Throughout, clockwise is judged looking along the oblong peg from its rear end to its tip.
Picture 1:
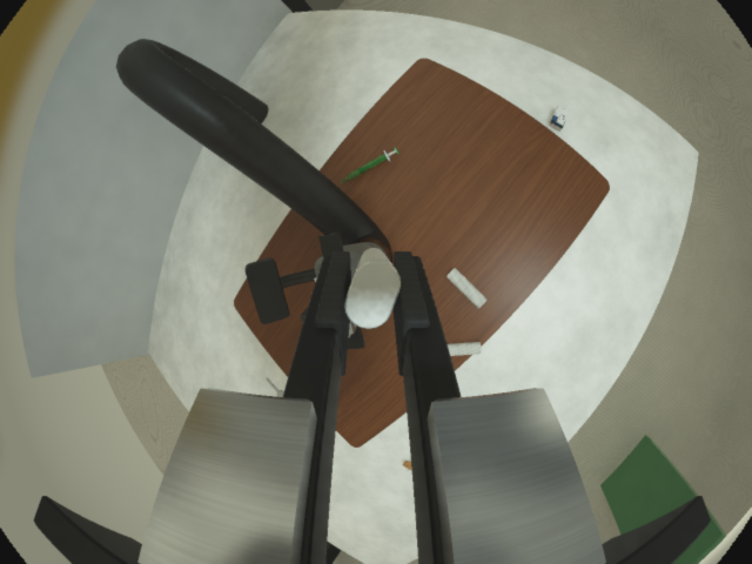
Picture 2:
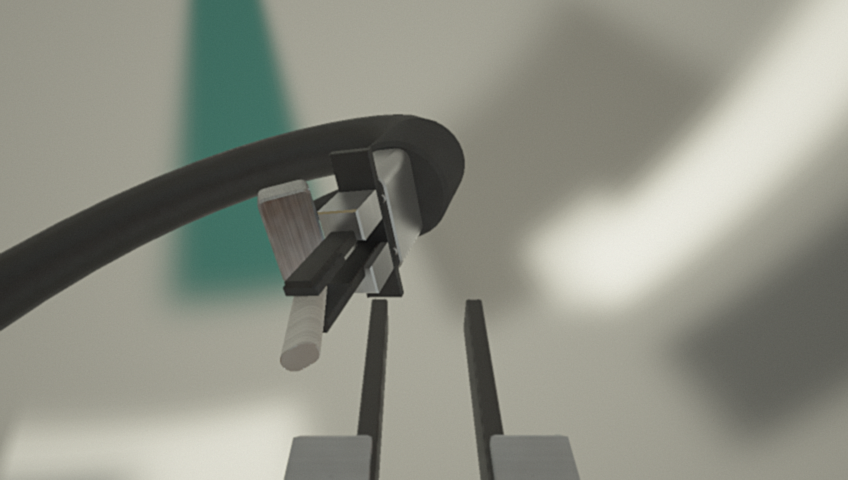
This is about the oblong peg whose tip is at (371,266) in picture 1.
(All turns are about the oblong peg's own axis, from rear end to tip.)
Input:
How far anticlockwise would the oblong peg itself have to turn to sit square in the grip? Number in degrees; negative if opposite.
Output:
20
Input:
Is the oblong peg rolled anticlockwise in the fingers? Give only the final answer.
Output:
no
